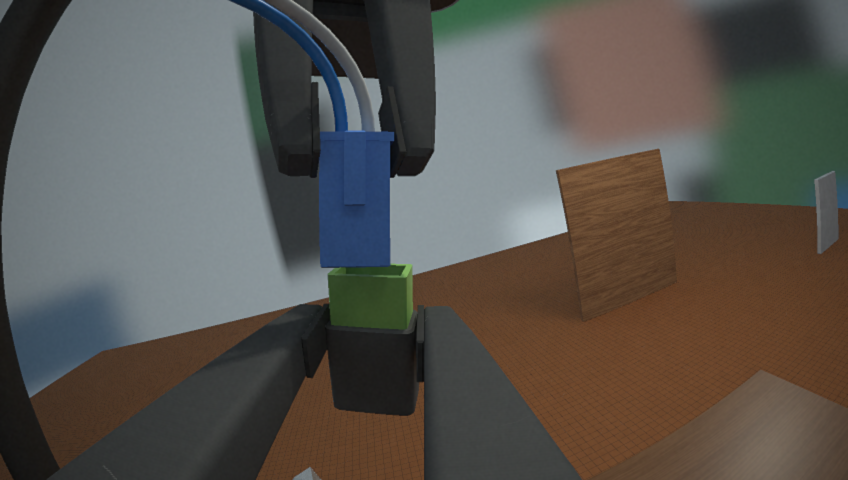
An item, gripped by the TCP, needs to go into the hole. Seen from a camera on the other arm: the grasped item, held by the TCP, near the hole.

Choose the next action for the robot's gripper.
Swing the item's tail end 6 degrees nearer to the camera, pivoting on its leading end. Roll it 16 degrees clockwise, as seen from its tail end. Move the item 3.7 mm to the right and 6.0 mm further from the camera. Then push it straight in.
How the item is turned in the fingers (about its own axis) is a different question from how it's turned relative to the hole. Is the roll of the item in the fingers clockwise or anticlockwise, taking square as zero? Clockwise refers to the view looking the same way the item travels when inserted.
clockwise
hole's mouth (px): (371,269)
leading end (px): (355,264)
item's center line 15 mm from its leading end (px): (354,197)
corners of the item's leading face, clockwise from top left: (323,262), (387,261), (390,266), (320,268)
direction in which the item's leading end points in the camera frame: [0.00, 1.00, 0.08]
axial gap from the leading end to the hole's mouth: 2.8 mm
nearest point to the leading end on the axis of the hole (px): (370,258)
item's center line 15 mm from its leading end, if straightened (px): (353,197)
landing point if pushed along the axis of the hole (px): (355,276)
